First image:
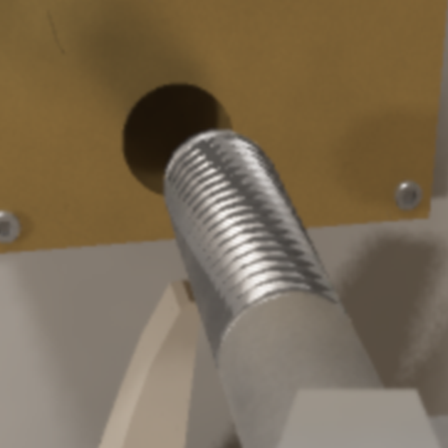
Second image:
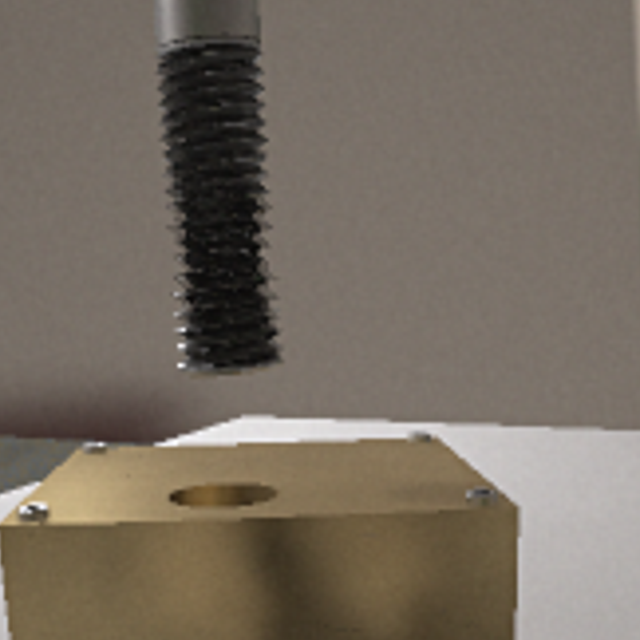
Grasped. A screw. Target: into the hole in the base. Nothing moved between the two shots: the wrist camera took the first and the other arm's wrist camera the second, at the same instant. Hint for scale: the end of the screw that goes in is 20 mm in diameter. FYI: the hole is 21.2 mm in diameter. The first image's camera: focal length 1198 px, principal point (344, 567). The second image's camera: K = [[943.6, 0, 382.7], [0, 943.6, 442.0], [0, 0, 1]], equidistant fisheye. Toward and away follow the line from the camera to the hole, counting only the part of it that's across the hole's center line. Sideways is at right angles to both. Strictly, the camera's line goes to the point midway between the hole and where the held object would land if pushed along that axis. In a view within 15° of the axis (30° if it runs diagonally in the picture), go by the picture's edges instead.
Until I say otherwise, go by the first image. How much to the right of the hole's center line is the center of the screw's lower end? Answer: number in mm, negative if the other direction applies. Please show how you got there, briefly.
Tip at (219, 184), hole at (178, 141)
Gap along the axis ≈ 23.6 mm
Pushed straight in, it lands at (191, 139)
Its miss has a component of 12.6 px to the right
Scale that way ≈ 5.36 px/mm
Offset = 12.6 / 5.36 = 2.4 mm
=> 2.4

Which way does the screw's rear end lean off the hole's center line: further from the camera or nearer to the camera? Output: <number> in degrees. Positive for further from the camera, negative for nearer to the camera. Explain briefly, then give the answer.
If it were straight, the screw would be seen about 23° from end-on
It's seen about 24° from end-on
Its rear end leans 24 - 23 = 1° further from the camera, so its tip points nearer to the camera
=> 1

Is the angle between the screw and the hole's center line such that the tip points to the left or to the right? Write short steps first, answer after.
Tip at (219, 184)
50 mm back along its center line: (275, 324)
If it were straight, that would be at (296, 311)
The difference has a component of 24.4 px to the left
At about 7.08 px/mm, that's 24.4 / 7.08 = 3.4 mm
Its rear end leans asin(3.4 / 50) = 4° that way, so its tip points to the right
=> right
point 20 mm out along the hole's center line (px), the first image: (200, 180)
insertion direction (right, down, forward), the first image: [-0.30, -0.59, 0.75]
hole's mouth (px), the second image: (223, 494)
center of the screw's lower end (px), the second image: (232, 369)
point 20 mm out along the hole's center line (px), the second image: (219, 389)
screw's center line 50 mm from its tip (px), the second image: (211, 99)
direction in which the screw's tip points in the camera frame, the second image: [0.07, 0.98, 0.21]
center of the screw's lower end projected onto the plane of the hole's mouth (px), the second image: (236, 494)

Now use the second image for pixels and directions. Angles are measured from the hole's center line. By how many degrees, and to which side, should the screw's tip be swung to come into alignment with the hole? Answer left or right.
4 degrees, left

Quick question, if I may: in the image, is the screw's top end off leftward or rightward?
It is off 4° leftward.
